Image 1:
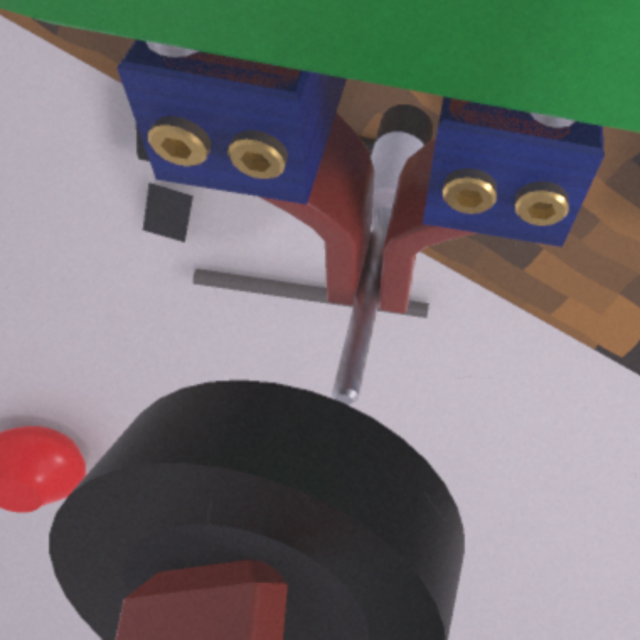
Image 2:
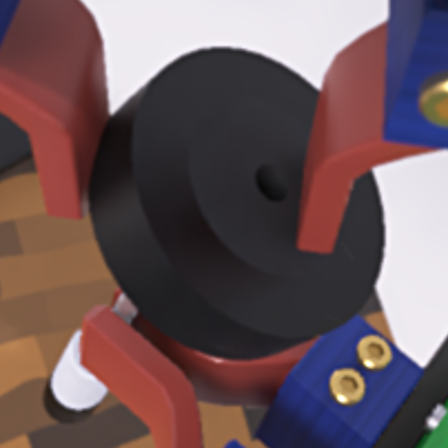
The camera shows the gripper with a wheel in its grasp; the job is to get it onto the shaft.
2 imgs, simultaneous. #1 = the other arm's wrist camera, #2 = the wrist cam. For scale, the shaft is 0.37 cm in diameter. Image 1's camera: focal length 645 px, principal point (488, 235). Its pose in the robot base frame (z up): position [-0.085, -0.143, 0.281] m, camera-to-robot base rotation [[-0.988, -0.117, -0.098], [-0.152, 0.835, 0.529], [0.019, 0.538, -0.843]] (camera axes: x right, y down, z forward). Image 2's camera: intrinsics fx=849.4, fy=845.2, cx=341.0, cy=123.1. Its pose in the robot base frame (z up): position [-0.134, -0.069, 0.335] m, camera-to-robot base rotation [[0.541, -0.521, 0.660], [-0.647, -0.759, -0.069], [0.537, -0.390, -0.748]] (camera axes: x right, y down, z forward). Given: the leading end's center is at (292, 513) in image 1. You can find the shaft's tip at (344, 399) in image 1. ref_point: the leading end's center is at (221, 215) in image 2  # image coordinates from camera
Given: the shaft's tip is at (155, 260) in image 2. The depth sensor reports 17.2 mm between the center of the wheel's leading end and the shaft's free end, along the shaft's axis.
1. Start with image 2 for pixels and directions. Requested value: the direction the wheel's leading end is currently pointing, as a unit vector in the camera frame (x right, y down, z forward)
[-0.66, 0.43, 0.62]
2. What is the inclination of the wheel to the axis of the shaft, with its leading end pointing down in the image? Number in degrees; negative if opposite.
-1.4
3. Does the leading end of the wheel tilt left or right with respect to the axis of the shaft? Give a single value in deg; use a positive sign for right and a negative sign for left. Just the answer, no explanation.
-16.2
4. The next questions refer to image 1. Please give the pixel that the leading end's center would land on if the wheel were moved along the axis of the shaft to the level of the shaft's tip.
(326, 382)
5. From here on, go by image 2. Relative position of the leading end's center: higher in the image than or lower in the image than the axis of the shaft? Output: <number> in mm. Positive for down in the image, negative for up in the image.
0.3
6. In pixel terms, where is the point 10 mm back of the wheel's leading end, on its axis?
(266, 186)
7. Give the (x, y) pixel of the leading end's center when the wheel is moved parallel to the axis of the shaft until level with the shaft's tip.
(184, 268)
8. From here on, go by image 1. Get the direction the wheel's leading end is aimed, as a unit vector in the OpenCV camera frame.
[0.14, -0.46, 0.88]
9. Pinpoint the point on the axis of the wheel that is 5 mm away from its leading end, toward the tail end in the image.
(273, 553)
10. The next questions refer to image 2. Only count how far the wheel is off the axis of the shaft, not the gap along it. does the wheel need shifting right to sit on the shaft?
no
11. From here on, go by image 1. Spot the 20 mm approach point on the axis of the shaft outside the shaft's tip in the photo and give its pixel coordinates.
(308, 554)
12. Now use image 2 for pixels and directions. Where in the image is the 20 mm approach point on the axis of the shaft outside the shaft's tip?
(196, 196)
